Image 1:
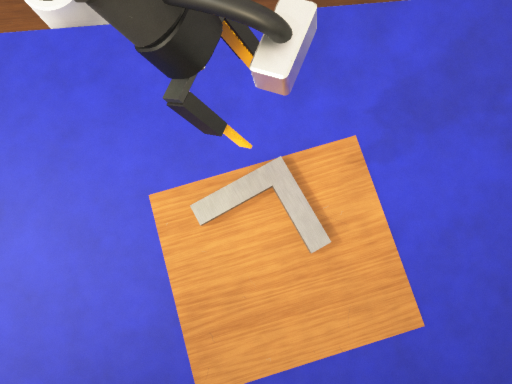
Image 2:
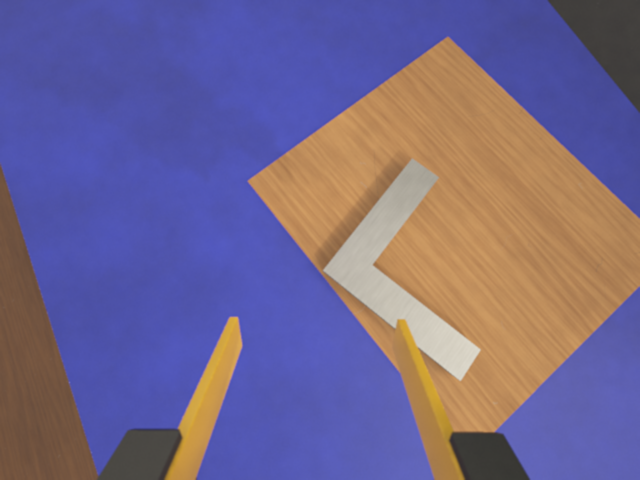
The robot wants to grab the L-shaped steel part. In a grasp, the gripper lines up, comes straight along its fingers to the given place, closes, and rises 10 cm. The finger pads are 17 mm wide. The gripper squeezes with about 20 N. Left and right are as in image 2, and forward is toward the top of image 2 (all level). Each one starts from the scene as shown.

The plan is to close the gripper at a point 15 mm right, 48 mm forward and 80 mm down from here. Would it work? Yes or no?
No

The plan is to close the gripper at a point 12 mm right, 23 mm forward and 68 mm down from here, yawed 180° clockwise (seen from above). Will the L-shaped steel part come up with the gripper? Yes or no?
No

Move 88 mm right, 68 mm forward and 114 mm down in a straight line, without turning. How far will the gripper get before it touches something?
About 130 mm
